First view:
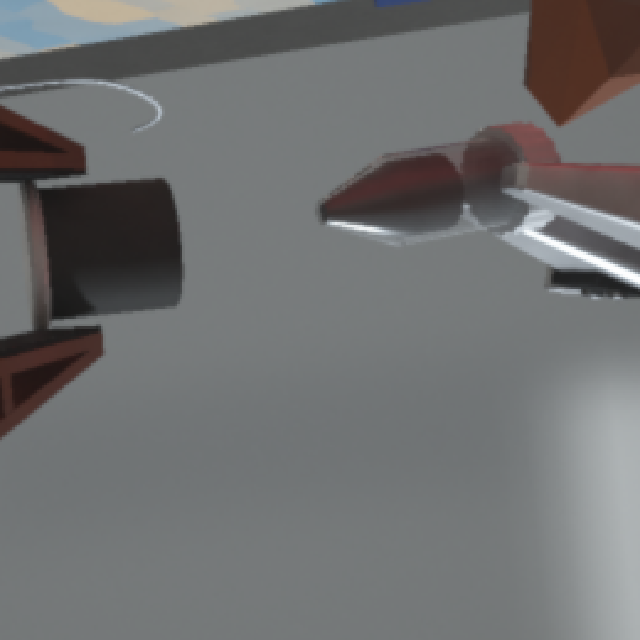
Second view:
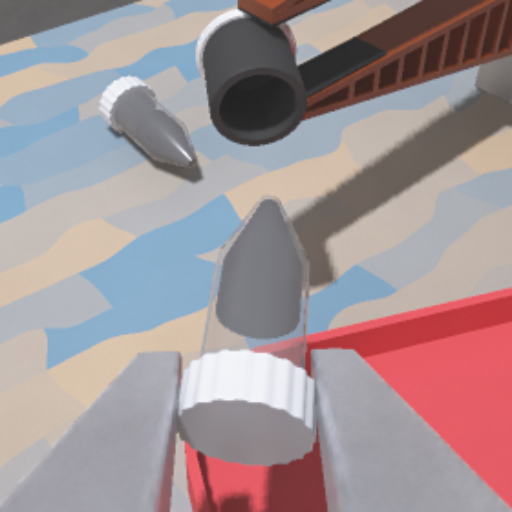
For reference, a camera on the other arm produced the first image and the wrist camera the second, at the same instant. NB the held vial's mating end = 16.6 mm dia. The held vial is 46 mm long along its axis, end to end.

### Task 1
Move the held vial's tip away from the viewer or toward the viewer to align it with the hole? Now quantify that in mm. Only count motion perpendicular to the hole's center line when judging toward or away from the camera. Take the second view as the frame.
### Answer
2.2 mm toward
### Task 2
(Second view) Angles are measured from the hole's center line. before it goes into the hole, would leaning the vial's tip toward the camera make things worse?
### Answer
yes
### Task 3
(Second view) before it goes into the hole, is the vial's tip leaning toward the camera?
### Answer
yes
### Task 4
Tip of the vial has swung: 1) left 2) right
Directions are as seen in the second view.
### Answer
2
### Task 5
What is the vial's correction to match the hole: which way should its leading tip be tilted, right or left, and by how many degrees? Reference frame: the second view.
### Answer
Left, 14 degrees
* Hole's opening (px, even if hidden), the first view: (170, 242)
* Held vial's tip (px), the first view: (321, 213)
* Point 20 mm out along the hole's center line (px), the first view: (284, 231)
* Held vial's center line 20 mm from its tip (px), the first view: (415, 196)
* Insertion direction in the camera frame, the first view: [-0.97, 0.10, -0.22]
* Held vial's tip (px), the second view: (270, 202)
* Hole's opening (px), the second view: (258, 108)
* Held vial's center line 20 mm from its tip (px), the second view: (260, 287)
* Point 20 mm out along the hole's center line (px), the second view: (272, 166)
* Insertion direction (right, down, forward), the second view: [-0.11, -0.62, 0.78]
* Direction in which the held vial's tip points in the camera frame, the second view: [0.12, -0.68, 0.72]
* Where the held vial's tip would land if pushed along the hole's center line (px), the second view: (251, 118)
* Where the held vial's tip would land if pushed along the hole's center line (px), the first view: (167, 227)
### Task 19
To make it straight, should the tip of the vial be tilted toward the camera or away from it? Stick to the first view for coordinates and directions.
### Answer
The tip should be tilted 13° away from the camera.
